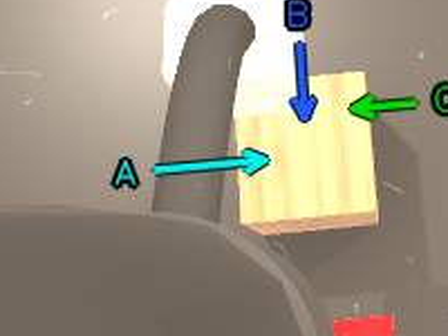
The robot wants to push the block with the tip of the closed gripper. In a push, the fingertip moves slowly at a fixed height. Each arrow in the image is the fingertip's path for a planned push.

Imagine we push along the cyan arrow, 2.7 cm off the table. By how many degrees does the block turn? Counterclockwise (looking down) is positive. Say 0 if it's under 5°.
0
